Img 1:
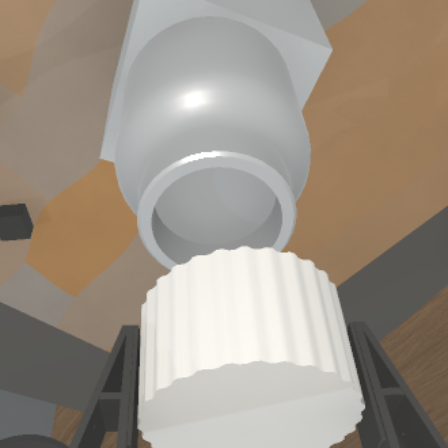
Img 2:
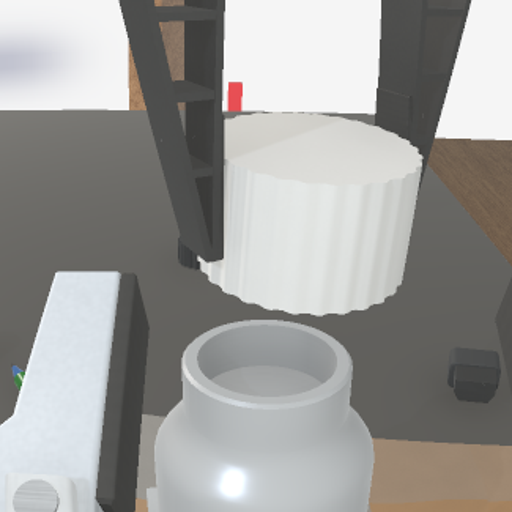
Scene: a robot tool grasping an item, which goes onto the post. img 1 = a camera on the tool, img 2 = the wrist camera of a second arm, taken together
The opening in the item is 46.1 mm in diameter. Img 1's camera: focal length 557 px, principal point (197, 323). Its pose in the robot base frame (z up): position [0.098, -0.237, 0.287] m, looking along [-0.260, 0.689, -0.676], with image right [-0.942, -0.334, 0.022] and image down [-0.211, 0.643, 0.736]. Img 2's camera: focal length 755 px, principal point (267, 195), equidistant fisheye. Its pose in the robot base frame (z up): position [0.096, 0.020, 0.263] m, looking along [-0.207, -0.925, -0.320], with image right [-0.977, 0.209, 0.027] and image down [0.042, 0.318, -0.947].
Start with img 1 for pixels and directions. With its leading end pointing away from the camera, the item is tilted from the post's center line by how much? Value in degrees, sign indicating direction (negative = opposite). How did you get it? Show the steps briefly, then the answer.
If it were straight, the item would be seen about 47° from end-on
It's seen about 52° from end-on
Its tail end leans 52 - 47 = 5° away from the camera, so its leading end points toward the camera
So: -5
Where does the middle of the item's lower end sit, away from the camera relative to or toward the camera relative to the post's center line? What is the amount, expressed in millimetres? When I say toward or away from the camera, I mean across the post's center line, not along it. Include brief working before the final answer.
Img 1: leading end at (239, 316), post at (216, 224)
Img 2: leading end at (300, 261), post at (267, 358)
Let g be the gap along the axis, d the offset away from img 1's camera, and s the offset to the right in img 1
s ≈ 3.9 mm
In img 1 it looks 23.7 mm out along the axis: 0.61 g + 0.79 d - 0.02 s = 23.7
In img 2 it looks 23.9 mm out along the axis: 0.86 g - 0.4 d + 0.32 s = 23.9
Solving: g = 29.7 mm, d = 7.2 mm
So: away, 7.2 mm
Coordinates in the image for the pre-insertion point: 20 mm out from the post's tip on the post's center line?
(220, 272)
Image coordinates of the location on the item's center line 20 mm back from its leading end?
(246, 383)
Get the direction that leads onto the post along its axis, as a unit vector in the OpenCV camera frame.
[-0.02, -0.74, 0.68]
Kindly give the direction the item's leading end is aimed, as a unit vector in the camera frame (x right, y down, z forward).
[-0.03, -0.79, 0.61]
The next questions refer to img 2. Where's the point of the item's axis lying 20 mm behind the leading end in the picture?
(309, 185)
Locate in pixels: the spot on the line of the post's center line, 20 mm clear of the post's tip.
(269, 290)
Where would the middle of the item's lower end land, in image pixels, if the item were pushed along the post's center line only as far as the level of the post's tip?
(295, 364)
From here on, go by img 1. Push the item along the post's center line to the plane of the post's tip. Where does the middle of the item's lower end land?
(232, 242)
